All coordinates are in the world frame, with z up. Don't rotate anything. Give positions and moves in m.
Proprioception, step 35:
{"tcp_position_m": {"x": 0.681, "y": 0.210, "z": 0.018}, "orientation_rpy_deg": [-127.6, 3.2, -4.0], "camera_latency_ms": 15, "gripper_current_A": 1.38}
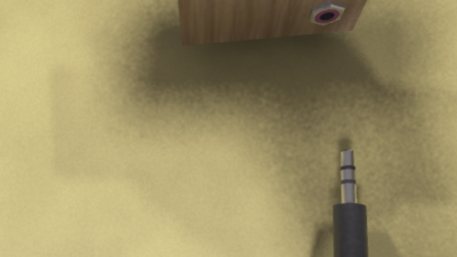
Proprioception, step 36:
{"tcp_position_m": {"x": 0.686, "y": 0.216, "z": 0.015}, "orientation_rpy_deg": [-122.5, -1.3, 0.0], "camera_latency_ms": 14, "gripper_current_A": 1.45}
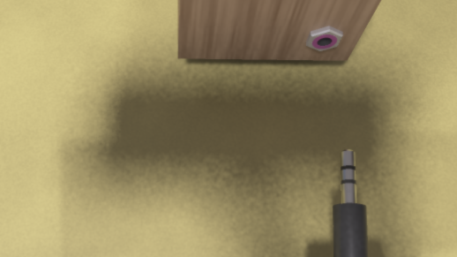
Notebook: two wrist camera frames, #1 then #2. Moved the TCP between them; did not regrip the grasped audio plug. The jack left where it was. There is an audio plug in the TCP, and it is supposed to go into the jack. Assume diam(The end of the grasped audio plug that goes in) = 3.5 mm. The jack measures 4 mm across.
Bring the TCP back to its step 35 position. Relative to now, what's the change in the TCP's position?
{"x": -0.005, "y": -0.006, "z": 0.003}
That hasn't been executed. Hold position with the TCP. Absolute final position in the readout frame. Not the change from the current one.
{"x": 0.686, "y": 0.216, "z": 0.015}
